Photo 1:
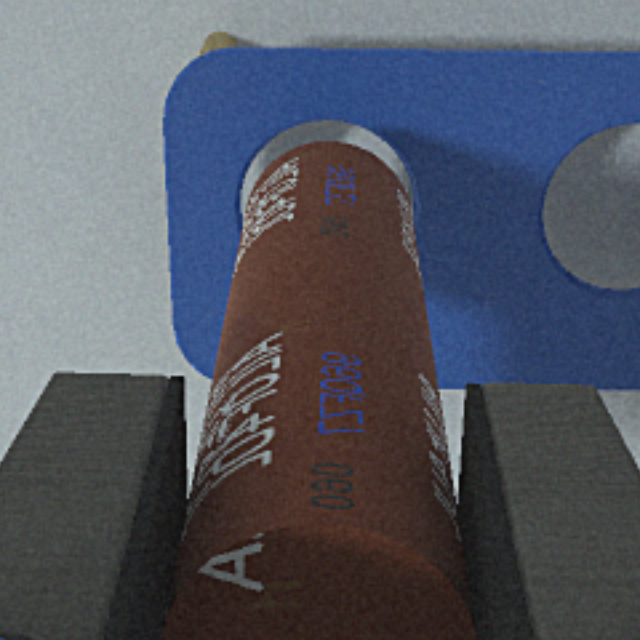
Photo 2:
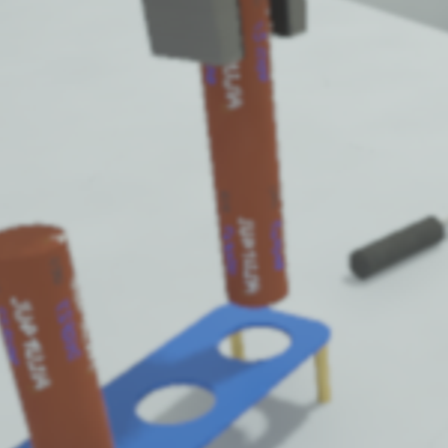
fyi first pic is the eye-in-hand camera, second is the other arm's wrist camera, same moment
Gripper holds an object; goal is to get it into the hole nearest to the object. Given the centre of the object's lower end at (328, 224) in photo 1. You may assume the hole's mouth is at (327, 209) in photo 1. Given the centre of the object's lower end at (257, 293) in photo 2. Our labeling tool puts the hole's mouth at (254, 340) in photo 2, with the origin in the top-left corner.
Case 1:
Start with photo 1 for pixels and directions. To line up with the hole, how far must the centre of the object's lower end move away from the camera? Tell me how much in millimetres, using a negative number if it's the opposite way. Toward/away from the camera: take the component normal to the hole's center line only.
4

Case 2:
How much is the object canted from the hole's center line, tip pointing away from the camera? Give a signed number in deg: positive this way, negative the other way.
1

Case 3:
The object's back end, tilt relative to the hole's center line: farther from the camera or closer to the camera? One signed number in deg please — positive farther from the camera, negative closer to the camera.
-1
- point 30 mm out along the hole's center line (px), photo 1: (325, 289)
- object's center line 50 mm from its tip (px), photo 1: (325, 389)
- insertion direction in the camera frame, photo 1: [-0.01, -0.48, 0.88]
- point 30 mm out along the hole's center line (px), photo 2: (244, 253)
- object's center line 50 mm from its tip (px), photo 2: (242, 133)
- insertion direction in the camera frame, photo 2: [0.03, 0.83, 0.56]
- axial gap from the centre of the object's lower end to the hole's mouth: 18 mm
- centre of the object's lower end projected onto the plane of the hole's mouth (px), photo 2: (263, 343)
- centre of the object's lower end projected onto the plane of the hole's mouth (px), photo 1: (329, 182)

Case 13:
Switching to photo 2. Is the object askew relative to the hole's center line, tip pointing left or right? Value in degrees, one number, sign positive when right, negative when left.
-1
